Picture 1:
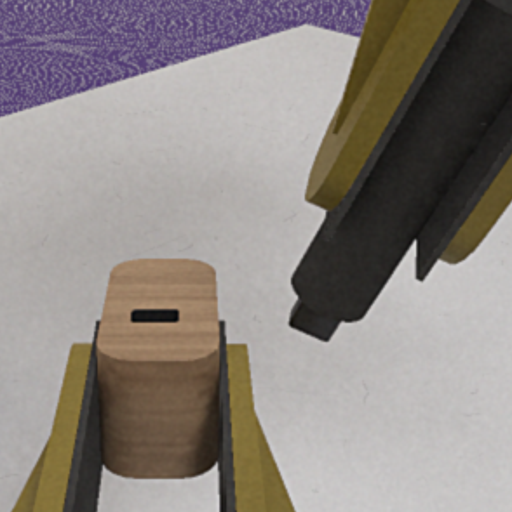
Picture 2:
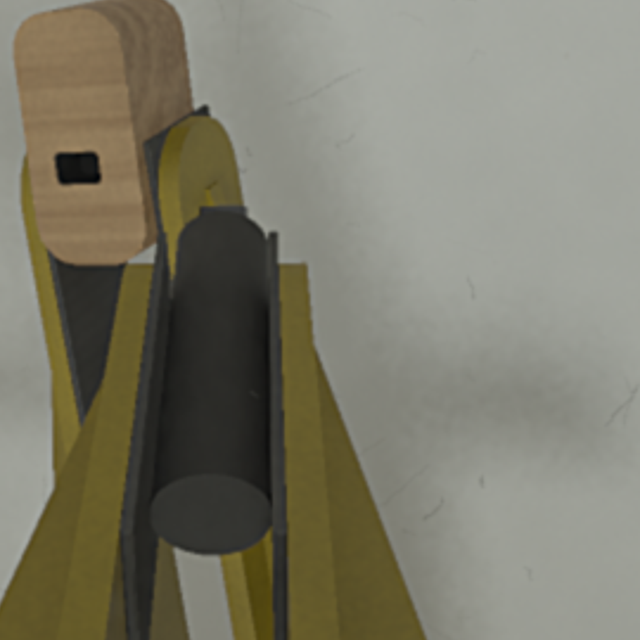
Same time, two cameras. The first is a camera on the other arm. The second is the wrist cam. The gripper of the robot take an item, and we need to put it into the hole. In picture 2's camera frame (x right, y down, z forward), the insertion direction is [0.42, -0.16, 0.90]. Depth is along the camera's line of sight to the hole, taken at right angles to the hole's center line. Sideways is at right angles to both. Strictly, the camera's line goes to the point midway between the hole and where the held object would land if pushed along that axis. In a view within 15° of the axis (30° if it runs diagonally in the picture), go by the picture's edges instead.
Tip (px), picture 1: [309, 326]
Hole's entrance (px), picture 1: [155, 315]
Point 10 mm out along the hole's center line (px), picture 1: [154, 242]
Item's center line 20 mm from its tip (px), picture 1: [385, 202]
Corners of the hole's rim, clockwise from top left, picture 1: [132, 309], [178, 309], [178, 322], [130, 322]
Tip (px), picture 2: [223, 217]
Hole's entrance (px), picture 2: [77, 168]
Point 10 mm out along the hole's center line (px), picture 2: [31, 188]
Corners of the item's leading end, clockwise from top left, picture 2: [198, 205], [247, 204], [248, 230], [199, 230]
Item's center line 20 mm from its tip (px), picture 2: [219, 324]
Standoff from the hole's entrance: 1.4 mm
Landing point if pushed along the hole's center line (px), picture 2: [228, 214]
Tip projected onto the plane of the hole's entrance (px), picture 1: [308, 337]

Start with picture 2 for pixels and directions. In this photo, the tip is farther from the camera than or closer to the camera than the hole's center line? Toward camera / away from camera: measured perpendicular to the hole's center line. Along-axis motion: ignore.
Closer

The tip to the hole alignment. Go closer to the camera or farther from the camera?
Farther

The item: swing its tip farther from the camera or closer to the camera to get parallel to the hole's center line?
Closer

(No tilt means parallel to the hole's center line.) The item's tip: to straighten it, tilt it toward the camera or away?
Toward, by 13°.

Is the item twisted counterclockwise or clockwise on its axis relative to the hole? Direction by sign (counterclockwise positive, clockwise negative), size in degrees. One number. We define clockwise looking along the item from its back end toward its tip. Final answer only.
-10

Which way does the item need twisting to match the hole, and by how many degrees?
Counterclockwise, 10°

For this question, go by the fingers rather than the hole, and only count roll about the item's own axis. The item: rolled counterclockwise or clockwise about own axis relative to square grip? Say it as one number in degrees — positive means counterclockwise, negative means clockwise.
0

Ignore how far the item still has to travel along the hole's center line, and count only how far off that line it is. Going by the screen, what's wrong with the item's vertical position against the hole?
It's low

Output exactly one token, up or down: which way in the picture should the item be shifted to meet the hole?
up
